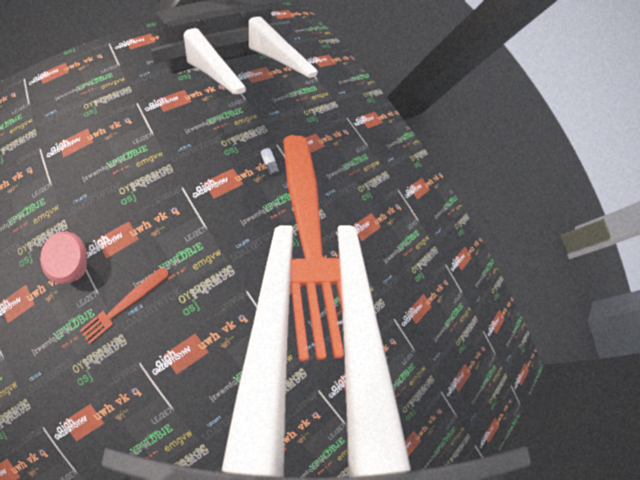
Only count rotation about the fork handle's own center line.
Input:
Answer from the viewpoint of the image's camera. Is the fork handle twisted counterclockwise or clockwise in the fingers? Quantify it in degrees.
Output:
clockwise, 7°
